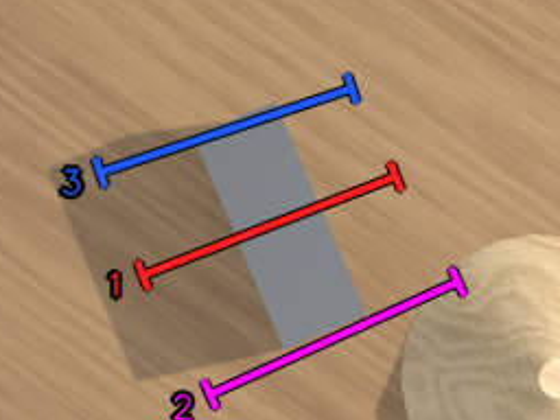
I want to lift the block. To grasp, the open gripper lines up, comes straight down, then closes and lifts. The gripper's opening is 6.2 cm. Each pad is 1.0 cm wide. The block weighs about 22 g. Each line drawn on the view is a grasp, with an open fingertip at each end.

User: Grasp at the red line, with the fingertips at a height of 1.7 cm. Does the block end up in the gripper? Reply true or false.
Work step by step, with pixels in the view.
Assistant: Open fingertips: (142, 275) and (395, 176)
Way in: clear.
The fingers overlap it by 0.6 cm from their tips.
Width at the pads: 1.9 cm
Once gripped, the pads press on it head-on.
Weight: about 22 g
Center of mass: (280, 228), 0.1 cm horizontally from the middle of where it's gripped
The pads can hold that.
Answer: true
